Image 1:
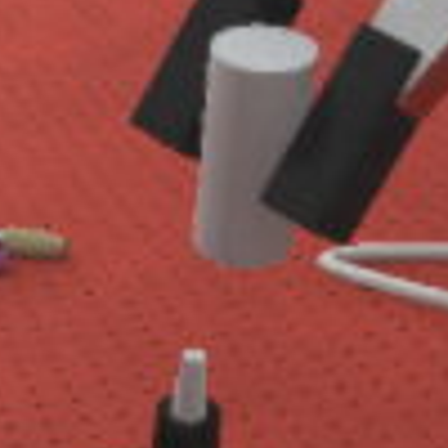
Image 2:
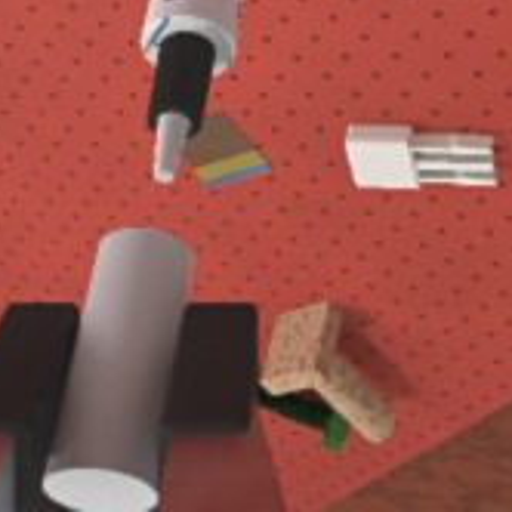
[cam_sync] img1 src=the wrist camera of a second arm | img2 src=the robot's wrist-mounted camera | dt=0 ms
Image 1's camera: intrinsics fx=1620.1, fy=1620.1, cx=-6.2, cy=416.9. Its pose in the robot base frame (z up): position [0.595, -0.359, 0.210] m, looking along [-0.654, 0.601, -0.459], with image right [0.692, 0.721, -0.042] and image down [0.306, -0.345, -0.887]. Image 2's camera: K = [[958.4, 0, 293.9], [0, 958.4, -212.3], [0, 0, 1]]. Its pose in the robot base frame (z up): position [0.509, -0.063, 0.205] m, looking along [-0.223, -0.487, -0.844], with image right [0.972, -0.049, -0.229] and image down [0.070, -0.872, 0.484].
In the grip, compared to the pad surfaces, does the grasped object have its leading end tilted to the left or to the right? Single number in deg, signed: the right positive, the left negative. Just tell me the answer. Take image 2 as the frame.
3

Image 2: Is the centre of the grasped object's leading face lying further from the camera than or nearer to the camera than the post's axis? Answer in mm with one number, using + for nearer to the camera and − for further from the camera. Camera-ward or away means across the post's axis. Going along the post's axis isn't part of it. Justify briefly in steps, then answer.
Image 2: leading end at [146, 252], post at [163, 176]
Image 1: leading end at [242, 243], post at [194, 354]
Let g be the gap along the axis, d the offset away from image 2's camera, and s the offset to the right in image 2
s ≈ -0.4 mm
In image 2 it looks 10.4 mm out along the axis: 0.85 g + 0.53 d = 10.4
In image 1 it looks 16.2 mm out along the axis: 0.81 g - 0.36 d - 0.46 s = 16.2
Solving: g = 16.6 mm, d = -7.1 mm
So: 7.1
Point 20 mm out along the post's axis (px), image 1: [205, 237]
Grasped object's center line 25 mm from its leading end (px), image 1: [260, 81]
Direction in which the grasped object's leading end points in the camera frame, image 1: [0.00, 0.79, 0.62]
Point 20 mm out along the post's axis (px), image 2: [140, 300]
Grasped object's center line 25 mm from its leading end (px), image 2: [109, 447]
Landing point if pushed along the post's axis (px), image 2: [166, 151]
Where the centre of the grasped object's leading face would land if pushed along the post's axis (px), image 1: [231, 340]

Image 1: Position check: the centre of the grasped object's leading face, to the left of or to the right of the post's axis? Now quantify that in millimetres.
Right, 5.1 mm
